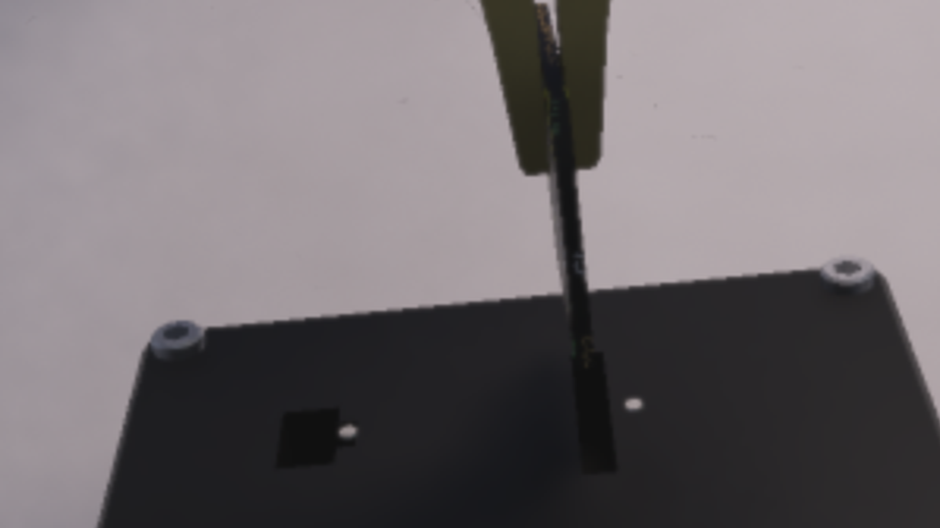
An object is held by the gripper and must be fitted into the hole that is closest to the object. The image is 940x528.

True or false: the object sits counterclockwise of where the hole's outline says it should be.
True.
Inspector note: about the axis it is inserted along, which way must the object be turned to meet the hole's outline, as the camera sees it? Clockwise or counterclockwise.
clockwise
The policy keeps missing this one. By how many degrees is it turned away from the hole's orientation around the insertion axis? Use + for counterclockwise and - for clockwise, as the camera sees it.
3°
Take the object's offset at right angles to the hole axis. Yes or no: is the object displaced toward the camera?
No
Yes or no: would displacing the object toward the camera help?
Yes
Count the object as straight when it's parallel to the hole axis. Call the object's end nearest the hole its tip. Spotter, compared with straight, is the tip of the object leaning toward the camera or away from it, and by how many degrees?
Away from the camera, 2°
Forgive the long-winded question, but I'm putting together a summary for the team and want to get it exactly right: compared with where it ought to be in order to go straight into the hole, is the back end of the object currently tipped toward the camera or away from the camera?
Toward
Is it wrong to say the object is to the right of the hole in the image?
Yes
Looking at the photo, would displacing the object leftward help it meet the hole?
No
